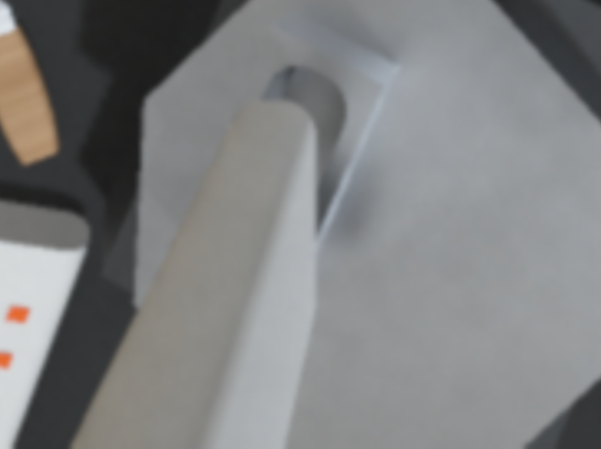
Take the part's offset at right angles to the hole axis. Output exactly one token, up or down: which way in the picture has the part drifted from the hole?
down
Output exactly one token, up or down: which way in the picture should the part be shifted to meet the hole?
up
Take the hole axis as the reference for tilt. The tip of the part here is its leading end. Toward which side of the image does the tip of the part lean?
Left
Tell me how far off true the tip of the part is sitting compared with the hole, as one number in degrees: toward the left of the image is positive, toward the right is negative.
9°
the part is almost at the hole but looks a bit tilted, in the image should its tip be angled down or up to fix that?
its tip should be angled down.
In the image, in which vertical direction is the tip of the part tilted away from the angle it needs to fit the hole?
Up
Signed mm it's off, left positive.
-3.3 mm
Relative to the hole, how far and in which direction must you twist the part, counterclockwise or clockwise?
Twist it 24° clockwise.
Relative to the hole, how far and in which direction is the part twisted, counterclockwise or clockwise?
It's twisted 24° counterclockwise.
